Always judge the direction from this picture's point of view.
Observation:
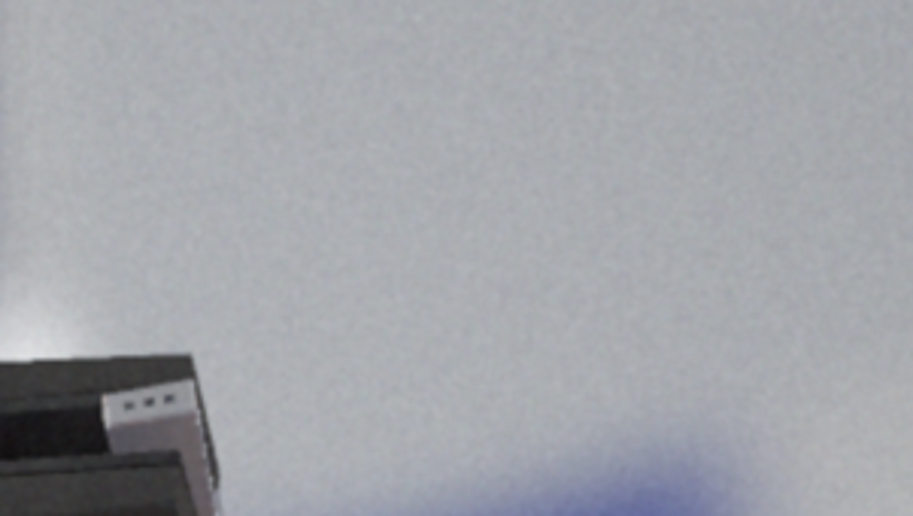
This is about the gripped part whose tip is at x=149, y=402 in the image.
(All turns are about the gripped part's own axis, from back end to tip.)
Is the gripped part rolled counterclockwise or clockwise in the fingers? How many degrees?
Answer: 10° counterclockwise
